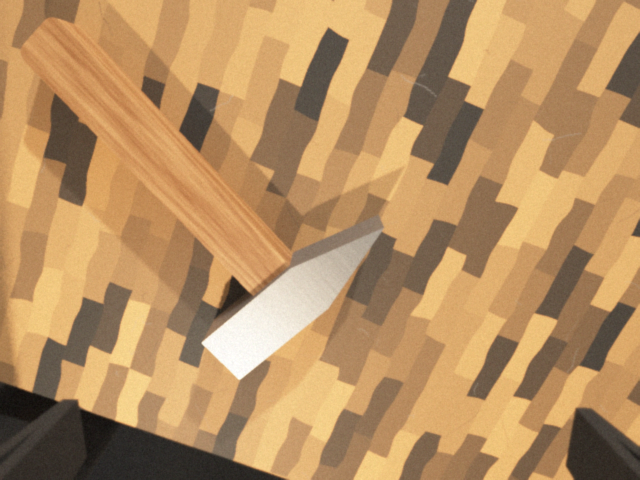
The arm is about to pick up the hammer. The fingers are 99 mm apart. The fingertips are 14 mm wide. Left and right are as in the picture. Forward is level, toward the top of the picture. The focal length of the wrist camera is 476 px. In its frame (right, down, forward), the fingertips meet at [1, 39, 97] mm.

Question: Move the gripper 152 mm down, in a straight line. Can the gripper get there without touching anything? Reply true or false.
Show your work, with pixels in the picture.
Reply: Path of the gripper's tip: [324, 432] to [326, 236]
Height above the table: 158 mm to 6 mm
After 139 mm, a finger hits the hammer at [217, 229].
Answer: false
